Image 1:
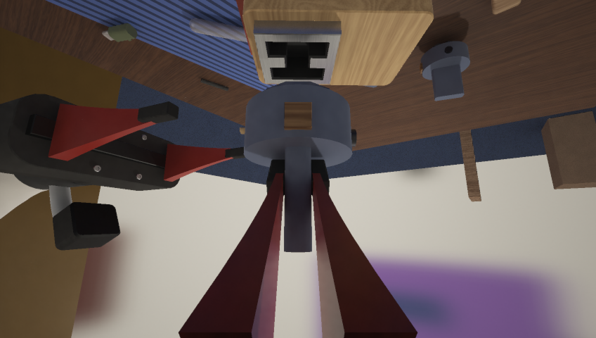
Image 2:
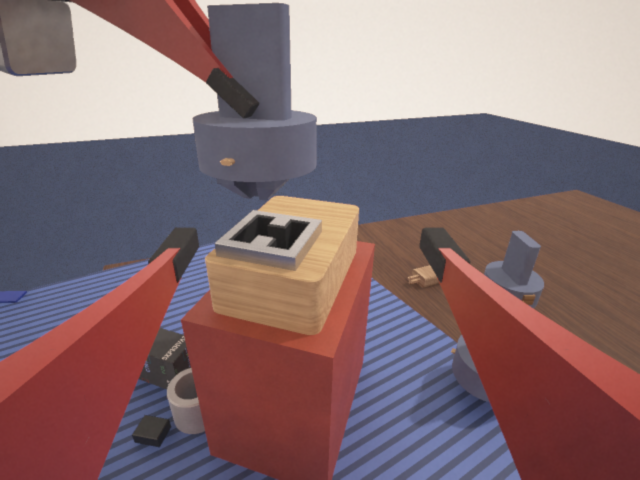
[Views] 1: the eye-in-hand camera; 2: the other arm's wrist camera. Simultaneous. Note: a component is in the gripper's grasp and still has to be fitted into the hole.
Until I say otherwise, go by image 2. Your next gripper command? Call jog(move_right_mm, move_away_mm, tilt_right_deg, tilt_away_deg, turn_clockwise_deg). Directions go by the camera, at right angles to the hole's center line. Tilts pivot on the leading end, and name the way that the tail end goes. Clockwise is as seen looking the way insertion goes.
jog(4.7, -2.9, 0, -1, 0)
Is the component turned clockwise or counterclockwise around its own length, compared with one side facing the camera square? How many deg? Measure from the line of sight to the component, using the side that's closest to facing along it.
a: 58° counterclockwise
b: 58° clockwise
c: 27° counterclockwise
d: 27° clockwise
d
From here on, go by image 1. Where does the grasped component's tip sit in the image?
(298, 88)
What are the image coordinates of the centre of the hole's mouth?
(297, 63)
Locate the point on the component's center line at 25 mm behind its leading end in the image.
(298, 131)
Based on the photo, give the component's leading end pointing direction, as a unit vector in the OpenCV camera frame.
[0.00, -0.98, 0.22]
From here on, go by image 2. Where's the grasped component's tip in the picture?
(260, 195)
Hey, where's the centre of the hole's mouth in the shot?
(271, 230)
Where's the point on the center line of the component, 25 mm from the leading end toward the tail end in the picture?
(257, 146)
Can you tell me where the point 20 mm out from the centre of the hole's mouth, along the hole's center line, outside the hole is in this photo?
(269, 195)
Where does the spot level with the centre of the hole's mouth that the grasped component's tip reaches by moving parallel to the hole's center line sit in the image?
(262, 228)
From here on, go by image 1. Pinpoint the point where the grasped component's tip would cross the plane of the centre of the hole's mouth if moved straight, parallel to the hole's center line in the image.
(298, 56)
